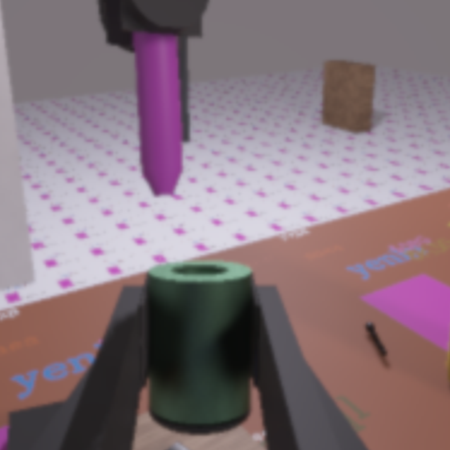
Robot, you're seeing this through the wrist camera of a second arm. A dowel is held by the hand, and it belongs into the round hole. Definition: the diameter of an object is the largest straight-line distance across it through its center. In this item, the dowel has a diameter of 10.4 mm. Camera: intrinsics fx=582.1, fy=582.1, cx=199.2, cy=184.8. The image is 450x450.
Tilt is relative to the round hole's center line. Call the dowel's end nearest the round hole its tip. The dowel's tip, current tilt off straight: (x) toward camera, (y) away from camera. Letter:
x
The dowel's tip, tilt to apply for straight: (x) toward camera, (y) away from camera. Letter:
y
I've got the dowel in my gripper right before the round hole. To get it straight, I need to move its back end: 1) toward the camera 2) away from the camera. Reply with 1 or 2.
1
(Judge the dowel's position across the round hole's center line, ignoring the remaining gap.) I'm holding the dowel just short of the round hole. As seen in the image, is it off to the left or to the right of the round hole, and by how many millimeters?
To the left, 8.5 mm
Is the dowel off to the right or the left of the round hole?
It's off to the left.
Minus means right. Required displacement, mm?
-8.5 mm
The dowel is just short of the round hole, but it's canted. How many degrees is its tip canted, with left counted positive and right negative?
-3.1°
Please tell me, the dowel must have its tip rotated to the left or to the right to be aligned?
To the left.
